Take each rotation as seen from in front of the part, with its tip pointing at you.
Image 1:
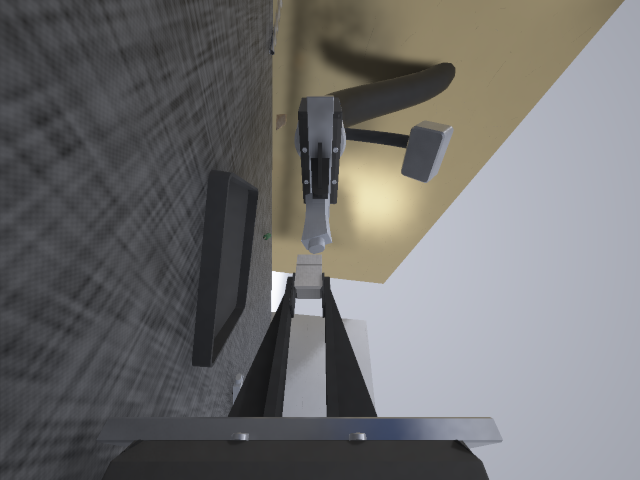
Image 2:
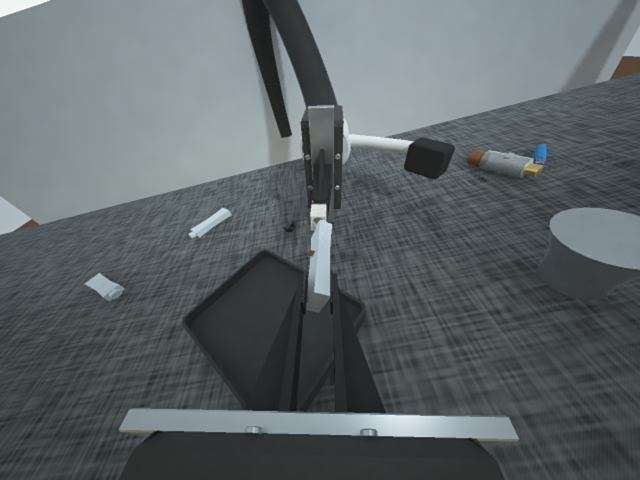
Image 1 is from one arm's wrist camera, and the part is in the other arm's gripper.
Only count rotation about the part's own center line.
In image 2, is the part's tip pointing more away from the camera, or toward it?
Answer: away
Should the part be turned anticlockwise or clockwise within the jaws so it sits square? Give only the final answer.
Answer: clockwise
